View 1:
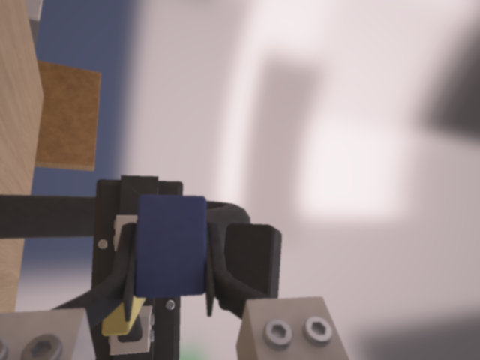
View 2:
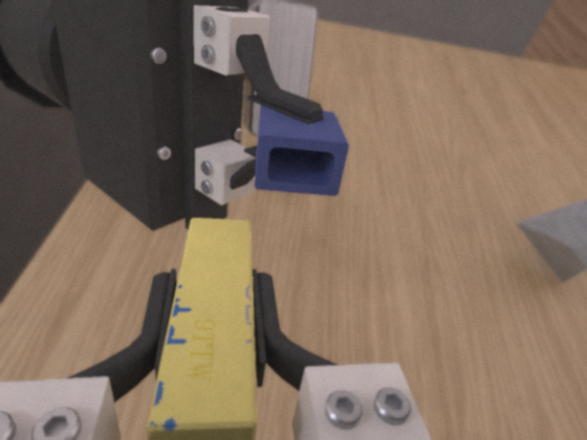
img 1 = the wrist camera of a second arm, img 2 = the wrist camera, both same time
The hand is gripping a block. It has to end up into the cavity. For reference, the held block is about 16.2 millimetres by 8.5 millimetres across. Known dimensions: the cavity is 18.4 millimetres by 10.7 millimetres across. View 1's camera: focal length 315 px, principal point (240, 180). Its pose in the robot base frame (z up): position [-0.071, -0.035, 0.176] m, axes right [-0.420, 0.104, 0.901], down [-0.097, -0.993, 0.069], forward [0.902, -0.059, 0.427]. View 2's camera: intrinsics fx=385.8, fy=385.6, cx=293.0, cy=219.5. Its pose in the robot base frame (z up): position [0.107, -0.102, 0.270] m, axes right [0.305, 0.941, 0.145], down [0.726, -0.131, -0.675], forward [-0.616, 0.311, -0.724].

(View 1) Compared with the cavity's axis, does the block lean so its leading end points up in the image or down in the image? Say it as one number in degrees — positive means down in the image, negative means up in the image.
3
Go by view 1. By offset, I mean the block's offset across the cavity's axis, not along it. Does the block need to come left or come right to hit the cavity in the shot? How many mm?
Right, 17 mm
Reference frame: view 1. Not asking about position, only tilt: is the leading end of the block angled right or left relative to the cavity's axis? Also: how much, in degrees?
Left, 1°
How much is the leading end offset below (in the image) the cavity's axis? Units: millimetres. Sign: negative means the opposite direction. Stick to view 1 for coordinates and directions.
21
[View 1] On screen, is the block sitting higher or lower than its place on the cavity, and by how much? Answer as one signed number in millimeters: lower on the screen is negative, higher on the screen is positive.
-21 mm
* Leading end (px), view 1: (116, 309)
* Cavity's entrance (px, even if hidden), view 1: (171, 245)
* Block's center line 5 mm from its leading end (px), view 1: (119, 306)
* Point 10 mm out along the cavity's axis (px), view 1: (171, 245)
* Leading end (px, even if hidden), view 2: (220, 231)
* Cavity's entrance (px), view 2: (300, 167)
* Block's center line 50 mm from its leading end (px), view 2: (206, 395)
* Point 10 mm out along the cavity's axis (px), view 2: (303, 184)
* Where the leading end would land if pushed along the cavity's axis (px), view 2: (224, 213)
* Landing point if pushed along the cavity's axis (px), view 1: (111, 315)
